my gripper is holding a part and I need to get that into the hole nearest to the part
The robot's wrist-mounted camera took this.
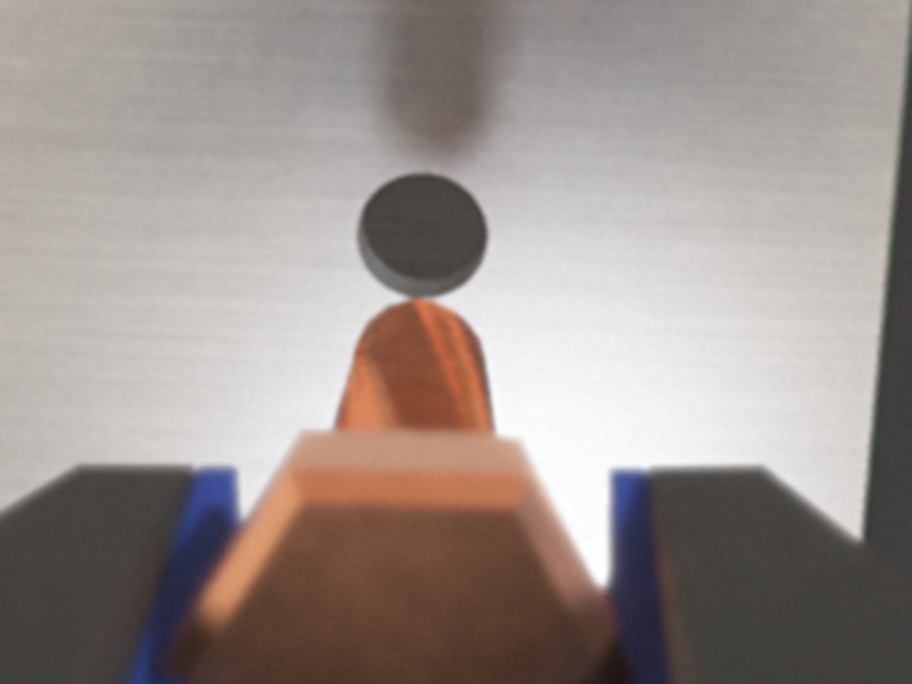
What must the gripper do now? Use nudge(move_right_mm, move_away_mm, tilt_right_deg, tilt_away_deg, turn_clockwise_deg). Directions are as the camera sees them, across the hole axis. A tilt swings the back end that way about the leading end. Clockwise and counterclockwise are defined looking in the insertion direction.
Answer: nudge(-1.3, -1.9, -1, 11, 0)
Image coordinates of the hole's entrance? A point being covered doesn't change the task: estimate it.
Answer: (422, 236)
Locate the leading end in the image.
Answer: (418, 364)
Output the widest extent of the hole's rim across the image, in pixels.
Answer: 132
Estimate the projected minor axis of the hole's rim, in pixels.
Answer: 126
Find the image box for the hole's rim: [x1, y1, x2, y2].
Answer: [356, 172, 488, 299]
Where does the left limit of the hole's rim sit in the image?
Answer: (357, 224)
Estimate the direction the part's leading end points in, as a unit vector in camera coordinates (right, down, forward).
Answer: [-0.05, -0.04, 1.00]
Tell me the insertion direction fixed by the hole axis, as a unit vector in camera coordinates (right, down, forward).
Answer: [0.00, -0.22, 0.98]
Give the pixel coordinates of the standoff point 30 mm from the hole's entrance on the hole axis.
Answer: (387, 404)
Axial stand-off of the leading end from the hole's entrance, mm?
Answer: 18.8 mm
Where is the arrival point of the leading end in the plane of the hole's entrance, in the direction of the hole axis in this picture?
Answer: (435, 265)
